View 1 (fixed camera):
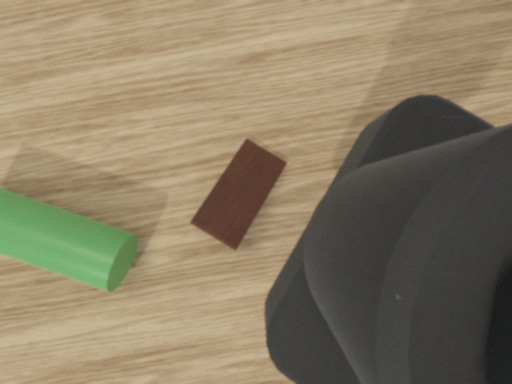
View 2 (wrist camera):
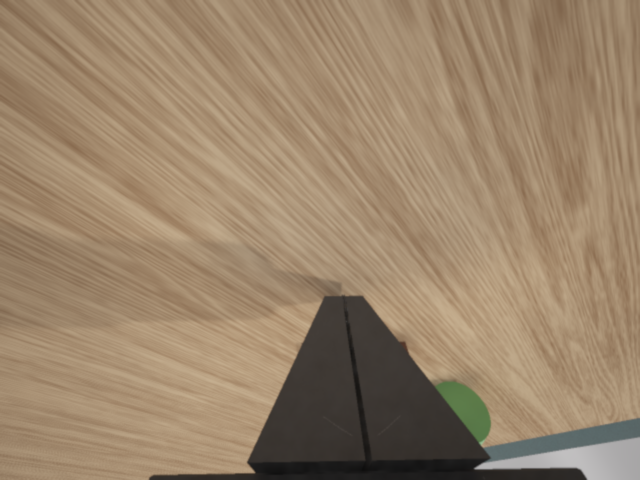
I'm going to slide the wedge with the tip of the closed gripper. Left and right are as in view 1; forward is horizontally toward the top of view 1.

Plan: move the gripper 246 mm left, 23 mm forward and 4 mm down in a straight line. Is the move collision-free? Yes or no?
No
